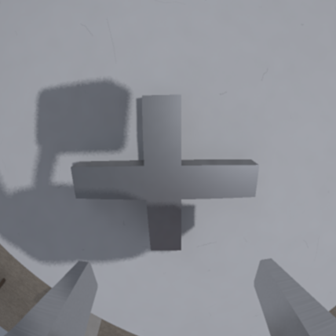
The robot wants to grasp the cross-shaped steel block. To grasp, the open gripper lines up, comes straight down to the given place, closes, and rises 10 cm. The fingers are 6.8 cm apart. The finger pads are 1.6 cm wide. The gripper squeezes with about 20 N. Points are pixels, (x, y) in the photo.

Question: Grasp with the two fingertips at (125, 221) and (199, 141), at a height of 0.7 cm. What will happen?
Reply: It's held firmly, and lifts cleanly.
